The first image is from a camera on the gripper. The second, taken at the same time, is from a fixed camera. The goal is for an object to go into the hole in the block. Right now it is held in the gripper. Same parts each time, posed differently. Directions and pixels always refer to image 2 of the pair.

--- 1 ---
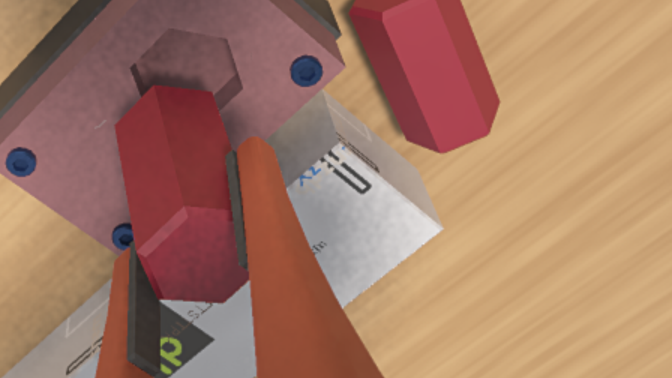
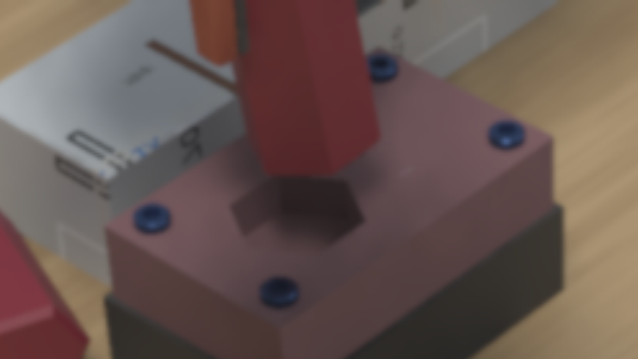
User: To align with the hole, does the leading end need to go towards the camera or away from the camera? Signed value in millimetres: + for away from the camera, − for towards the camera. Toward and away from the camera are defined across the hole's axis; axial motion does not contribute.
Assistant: -5.7
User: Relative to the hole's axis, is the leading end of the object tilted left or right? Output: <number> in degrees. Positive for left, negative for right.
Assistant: -7
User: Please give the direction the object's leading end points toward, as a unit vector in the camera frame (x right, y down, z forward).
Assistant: [0.15, 0.72, 0.68]

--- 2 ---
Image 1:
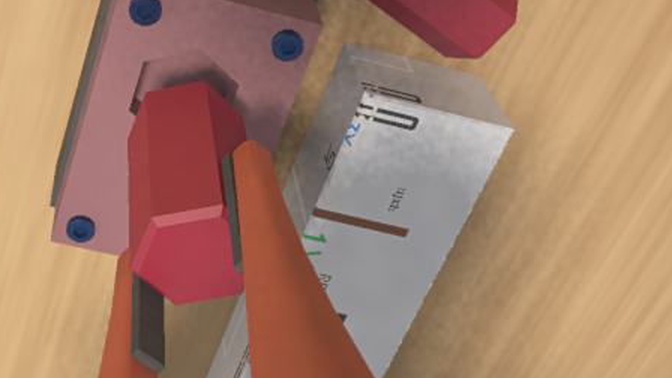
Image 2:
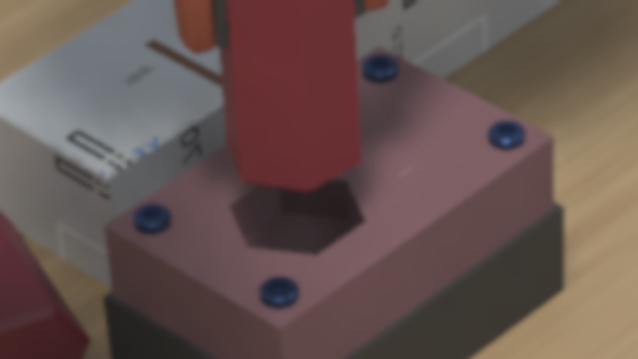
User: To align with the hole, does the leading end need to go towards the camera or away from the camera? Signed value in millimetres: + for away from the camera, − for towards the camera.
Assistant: 0.1
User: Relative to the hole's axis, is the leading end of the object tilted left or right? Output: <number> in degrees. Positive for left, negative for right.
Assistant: 1
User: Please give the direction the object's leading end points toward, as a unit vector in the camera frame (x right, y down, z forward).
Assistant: [0.02, 0.74, 0.67]
